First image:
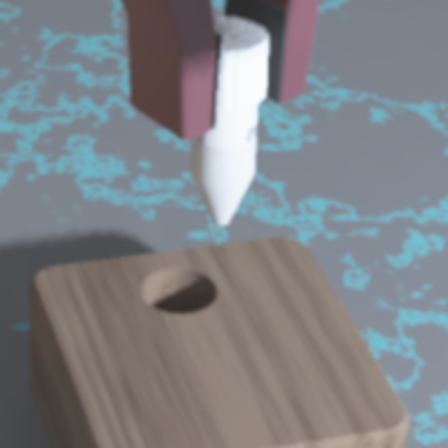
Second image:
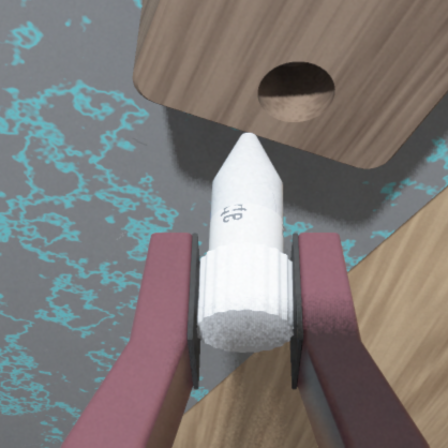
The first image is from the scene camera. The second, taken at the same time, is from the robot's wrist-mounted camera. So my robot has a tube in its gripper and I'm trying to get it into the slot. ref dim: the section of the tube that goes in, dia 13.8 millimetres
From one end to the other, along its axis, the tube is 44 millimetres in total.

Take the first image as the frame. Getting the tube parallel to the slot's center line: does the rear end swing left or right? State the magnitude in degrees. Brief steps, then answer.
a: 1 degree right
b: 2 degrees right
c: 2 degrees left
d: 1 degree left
Tip at [220, 221]
30 mm back along its center line: [223, 95]
If it were straight, that would be at [229, 100]
The difference has a component of 6.5 px left
At about 4.87 px/mm, that's 6.5 / 4.87 = 1.3 mm
Its rear end leans asin(1.3 / 30) = 2° that way, so its tip points right
So: b
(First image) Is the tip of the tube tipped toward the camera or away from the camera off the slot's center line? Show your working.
If it were straight, the tube would be seen about 56° from end-on
It's seen about 60° from end-on
Its rear end leans 60 - 56 = 4° away from the camera, so its tip points toward the camera
So: toward
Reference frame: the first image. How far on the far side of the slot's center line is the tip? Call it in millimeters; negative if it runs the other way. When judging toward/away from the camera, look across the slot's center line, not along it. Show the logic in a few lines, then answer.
The first image: tip at [220, 221], slot at [179, 290]
The second image: tip at [248, 138], slot at [296, 93]
Let g be the gap along the axis, d the offset away from the first image's camera, and s the offset to the right in the first image
s ≈ 7.8 mm
In the first image it looks 15.4 mm out along the axis: 0.8 g + 0.6 d - 0.01 s = 15.4
In the second image it looks -10.2 mm across the axis (right is positive): -0.75 d - 0.66 s = -10.2
Solving: g = 14.3 mm, d = 6.7 mm
So: +6.7
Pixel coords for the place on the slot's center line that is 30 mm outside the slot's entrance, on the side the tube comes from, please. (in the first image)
[186, 173]
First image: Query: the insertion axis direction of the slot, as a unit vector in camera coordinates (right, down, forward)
[-0.05, 0.84, 0.54]
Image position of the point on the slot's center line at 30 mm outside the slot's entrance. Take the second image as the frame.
[302, 198]
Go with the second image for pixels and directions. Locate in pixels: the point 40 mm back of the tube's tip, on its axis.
[244, 312]
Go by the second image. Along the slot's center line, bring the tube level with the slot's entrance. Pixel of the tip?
[248, 91]
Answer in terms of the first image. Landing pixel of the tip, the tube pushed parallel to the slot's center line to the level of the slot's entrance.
[216, 275]
